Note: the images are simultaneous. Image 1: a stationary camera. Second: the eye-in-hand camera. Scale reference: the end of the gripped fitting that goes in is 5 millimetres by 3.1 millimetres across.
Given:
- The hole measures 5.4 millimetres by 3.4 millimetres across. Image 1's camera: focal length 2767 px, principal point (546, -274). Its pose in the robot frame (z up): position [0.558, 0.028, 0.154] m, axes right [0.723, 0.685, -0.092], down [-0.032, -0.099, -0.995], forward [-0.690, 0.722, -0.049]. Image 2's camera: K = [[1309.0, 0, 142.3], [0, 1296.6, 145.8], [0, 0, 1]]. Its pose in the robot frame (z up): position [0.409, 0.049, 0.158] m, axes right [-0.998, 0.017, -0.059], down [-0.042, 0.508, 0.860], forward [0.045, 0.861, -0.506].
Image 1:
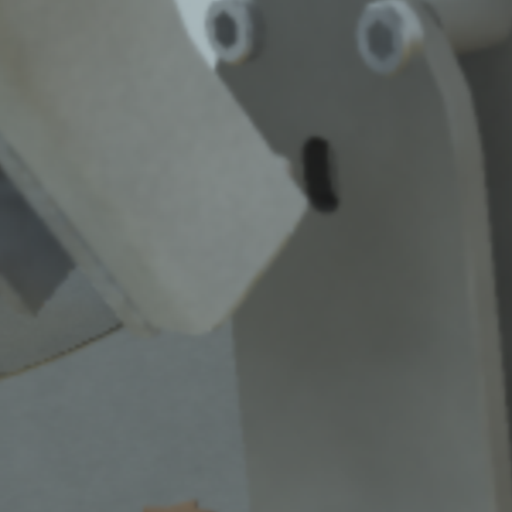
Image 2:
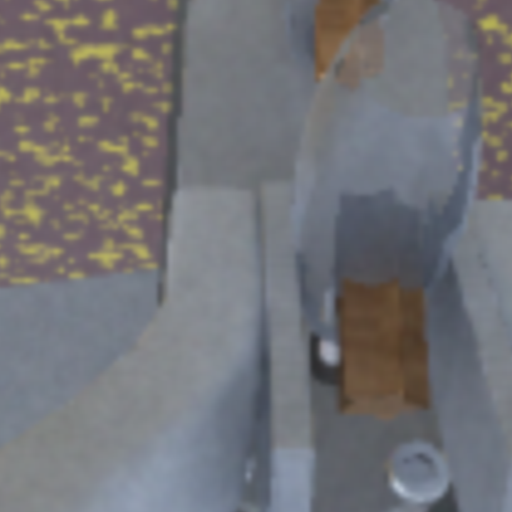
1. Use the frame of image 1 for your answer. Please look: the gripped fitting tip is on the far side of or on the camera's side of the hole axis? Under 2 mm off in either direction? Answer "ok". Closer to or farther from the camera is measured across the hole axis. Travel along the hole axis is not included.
ok

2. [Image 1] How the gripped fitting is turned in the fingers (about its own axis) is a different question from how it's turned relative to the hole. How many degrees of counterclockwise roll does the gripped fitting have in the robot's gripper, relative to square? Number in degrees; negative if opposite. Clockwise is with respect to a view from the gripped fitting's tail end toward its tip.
0.0
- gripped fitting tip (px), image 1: (281, 186)
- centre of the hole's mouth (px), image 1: (320, 175)
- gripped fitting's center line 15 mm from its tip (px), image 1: (125, 230)
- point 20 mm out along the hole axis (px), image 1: (115, 234)
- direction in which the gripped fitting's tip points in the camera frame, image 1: [0.69, -0.09, 0.72]
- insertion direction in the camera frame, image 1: [0.68, -0.10, 0.72]
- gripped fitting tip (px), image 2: (335, 338)
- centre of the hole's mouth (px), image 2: (330, 354)
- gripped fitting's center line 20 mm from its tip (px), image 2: (362, 247)
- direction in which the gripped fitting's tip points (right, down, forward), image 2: [0.02, 0.50, 0.87]
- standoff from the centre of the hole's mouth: 4 mm
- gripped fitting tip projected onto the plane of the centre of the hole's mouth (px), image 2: (330, 354)
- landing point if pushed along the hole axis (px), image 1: (321, 175)
